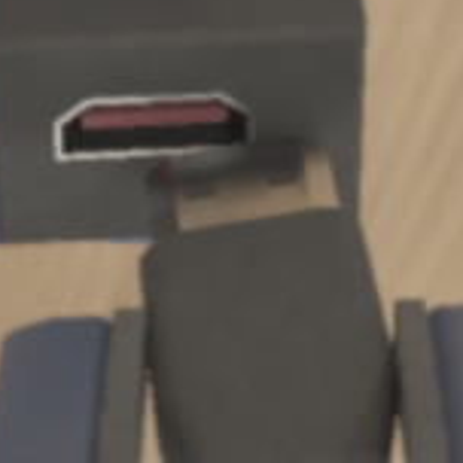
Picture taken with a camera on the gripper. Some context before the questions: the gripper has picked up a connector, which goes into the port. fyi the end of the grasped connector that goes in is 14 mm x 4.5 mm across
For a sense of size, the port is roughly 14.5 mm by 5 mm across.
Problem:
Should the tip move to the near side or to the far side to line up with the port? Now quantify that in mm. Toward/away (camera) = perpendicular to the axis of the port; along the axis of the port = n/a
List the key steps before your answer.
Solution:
Tip at (235, 164), port at (154, 125)
Gap along the axis ≈ 1.9 mm
Pushed straight in, it lands at (234, 145)
Its miss has a component of 25.2 px to the far side
Scale that way ≈ 9.79 px/mm
Offset = 25.2 / 9.79 = 2.6 mm
Final answer: Near side, 2.6 mm
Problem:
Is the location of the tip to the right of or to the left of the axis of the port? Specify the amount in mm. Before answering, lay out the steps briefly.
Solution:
Tip at (235, 164), port at (154, 125)
Gap along the axis ≈ 1.9 mm
Pushed straight in, it lands at (234, 145)
Its miss has a component of 78.5 px right
Scale that way ≈ 12.92 px/mm
Offset = 78.5 / 12.92 = 6.1 mm
Final answer: Right, 6.1 mm
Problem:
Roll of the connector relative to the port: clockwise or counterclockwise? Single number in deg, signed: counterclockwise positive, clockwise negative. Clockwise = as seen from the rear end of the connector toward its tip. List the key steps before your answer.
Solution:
Across its tip, its midline runs from (144, 179) to (324, 149)
Matched to the port, that would run from (144, 174) to (324, 153)
So it's rolled about 3° counterclockwise
Final answer: 3
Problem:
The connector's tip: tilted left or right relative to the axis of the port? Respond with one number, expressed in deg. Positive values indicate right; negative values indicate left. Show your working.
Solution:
Tip at (235, 164)
20 mm back along its center line: (275, 391)
If it were straight, that would be at (249, 390)
The difference has a component of 25.8 px right
At about 15.07 px/mm, that's 25.8 / 15.07 = 1.7 mm
Its rear end leans asin(1.7 / 20) = 5° that way, so its tip points left
Final answer: -5
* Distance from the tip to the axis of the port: 6.6 mm
